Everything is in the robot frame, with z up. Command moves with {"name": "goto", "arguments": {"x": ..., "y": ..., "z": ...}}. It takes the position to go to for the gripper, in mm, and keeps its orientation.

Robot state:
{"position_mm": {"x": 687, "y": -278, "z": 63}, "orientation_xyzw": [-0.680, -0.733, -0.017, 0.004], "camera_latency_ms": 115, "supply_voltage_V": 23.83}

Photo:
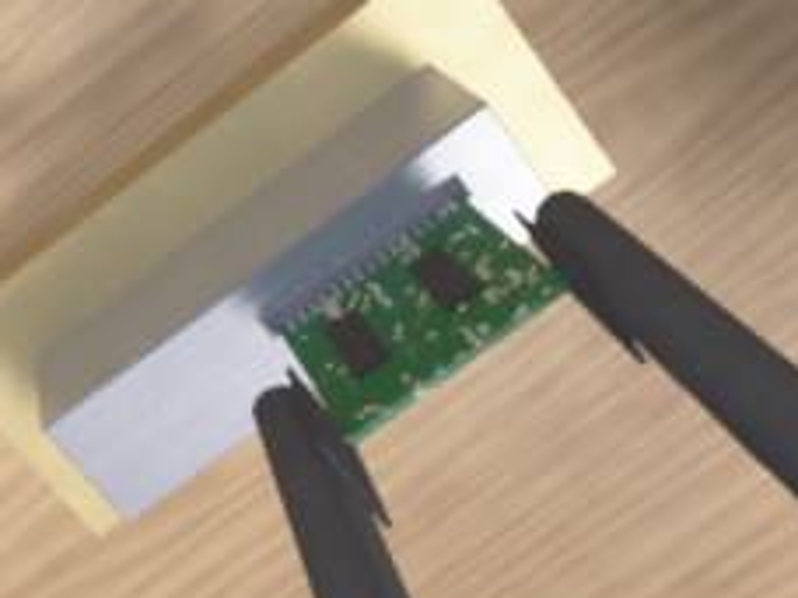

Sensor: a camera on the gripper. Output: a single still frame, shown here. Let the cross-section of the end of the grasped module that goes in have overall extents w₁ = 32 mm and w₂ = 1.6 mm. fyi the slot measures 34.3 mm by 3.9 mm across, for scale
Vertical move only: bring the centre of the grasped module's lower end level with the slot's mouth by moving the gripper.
{"name": "goto", "arguments": {"x": 687, "y": -278, "z": 62}}
